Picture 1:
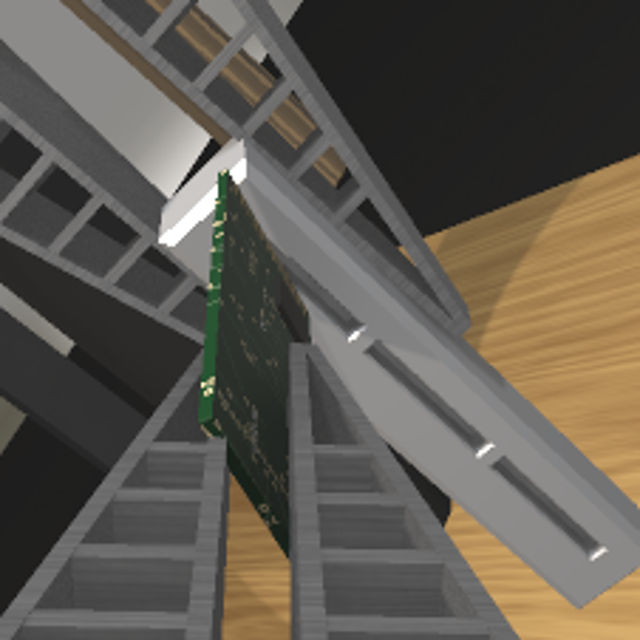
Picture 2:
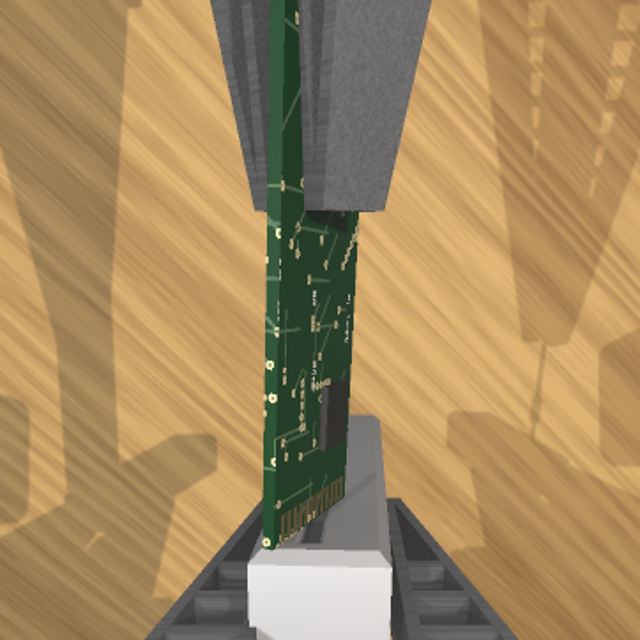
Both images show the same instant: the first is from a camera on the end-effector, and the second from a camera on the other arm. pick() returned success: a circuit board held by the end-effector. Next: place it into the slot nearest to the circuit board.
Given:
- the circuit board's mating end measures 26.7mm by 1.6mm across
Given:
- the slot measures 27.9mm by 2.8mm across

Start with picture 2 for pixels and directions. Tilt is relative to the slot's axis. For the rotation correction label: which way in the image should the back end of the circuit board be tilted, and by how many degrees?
Left, 2°
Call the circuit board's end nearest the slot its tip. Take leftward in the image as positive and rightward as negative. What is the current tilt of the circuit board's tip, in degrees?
2°
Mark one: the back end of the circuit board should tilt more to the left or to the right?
left
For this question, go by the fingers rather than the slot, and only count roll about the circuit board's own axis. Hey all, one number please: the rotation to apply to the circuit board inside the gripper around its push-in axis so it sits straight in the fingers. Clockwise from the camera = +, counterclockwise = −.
28°
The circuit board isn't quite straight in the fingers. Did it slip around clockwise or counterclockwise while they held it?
It slipped around counterclockwise, 28 degrees.
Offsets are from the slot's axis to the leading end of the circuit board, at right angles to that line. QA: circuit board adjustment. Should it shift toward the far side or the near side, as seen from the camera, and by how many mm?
Far side, 7.1 mm
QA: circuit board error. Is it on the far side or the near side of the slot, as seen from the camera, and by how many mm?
Near side, 7.1 mm
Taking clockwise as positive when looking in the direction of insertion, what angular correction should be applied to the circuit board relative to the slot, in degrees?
-18°
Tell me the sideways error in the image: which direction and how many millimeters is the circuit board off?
Left, 1.2 mm
